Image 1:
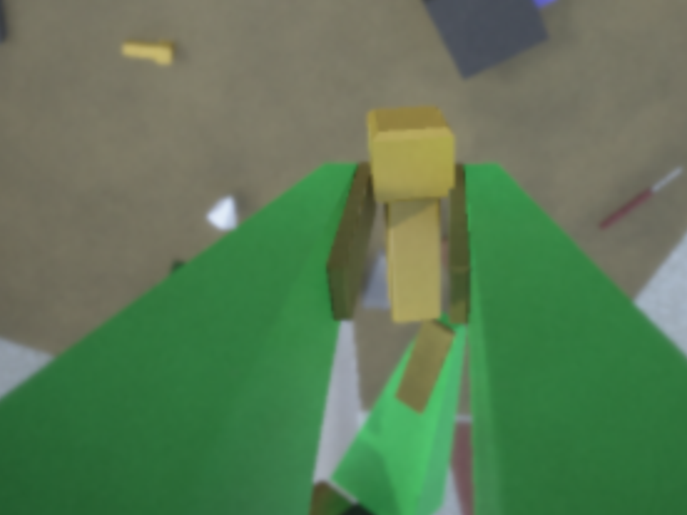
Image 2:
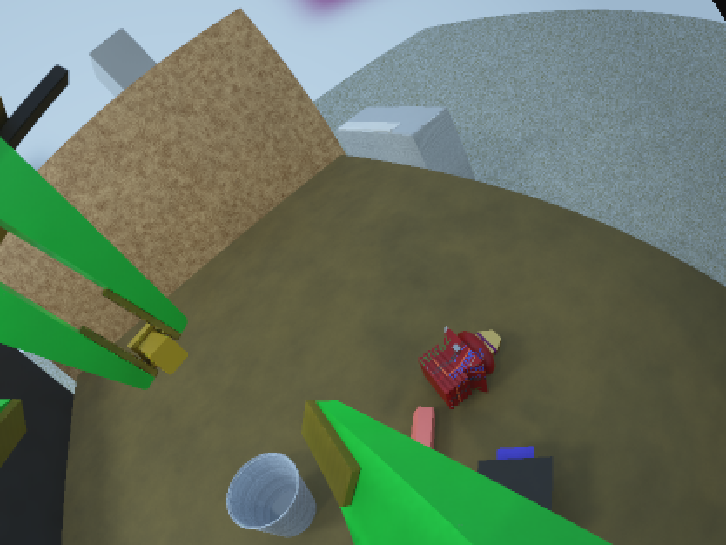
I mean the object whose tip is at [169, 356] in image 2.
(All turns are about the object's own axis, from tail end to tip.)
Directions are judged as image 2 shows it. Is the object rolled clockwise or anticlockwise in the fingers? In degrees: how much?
10.9 degrees clockwise
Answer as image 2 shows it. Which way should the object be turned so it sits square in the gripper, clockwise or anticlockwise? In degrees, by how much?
10.9 degrees anticlockwise
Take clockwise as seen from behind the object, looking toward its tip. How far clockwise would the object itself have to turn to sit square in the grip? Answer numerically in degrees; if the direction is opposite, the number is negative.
+10.9
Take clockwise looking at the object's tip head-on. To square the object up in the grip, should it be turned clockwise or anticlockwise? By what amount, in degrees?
10.9 degrees anticlockwise
